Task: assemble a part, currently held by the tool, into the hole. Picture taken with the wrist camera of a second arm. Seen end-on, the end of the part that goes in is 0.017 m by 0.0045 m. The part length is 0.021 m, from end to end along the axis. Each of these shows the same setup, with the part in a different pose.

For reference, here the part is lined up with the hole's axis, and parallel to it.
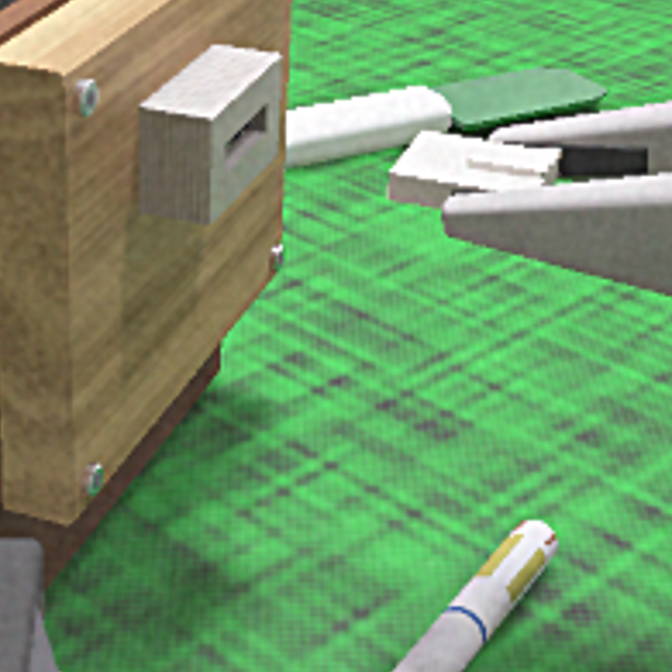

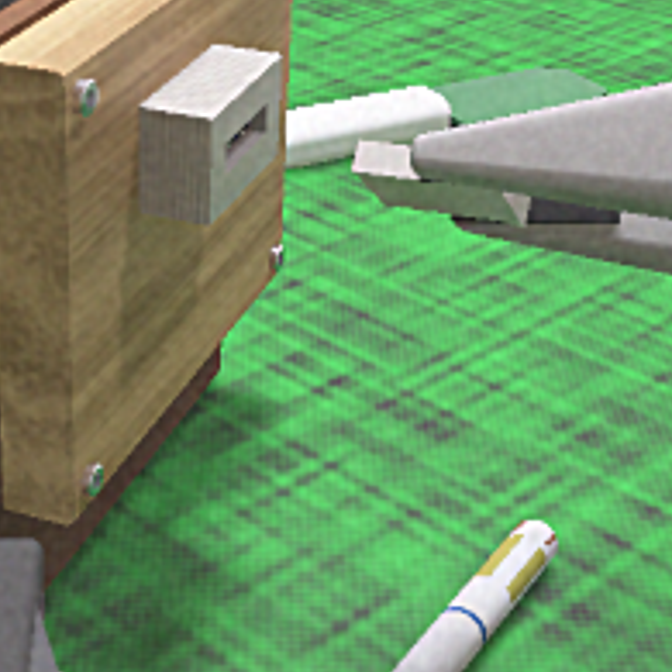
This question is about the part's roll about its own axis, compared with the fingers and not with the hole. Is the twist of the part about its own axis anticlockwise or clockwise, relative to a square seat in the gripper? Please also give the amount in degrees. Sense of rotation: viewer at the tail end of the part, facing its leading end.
0.0°
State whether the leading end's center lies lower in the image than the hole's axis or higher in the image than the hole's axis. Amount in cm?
Lower, 0.22 cm
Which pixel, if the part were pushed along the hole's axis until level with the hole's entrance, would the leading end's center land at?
(217, 147)
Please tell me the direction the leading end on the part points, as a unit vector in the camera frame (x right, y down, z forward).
[-0.90, -0.16, 0.41]

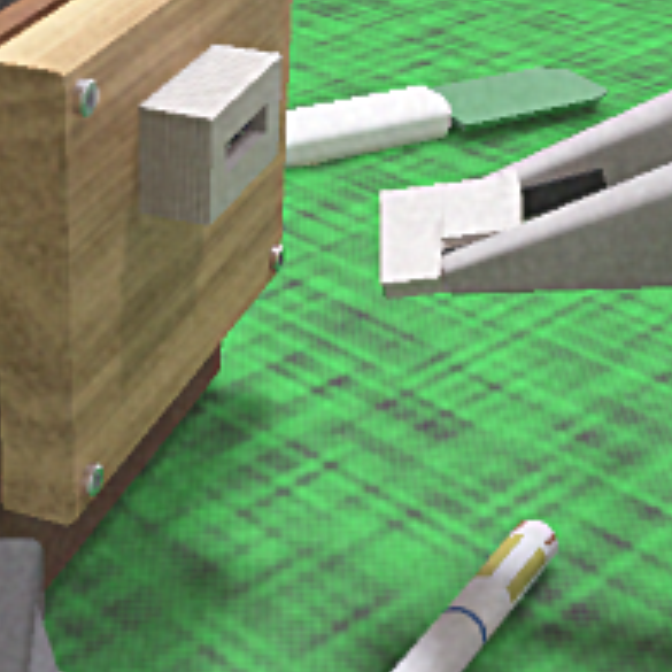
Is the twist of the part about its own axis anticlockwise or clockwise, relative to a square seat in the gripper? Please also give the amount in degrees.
Anticlockwise, 31.1°
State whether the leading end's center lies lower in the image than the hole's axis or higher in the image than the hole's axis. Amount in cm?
Lower, 1.26 cm
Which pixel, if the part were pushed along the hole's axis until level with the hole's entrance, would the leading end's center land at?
(243, 219)
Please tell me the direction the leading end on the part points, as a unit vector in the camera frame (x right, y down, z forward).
[-0.95, 0.11, 0.28]
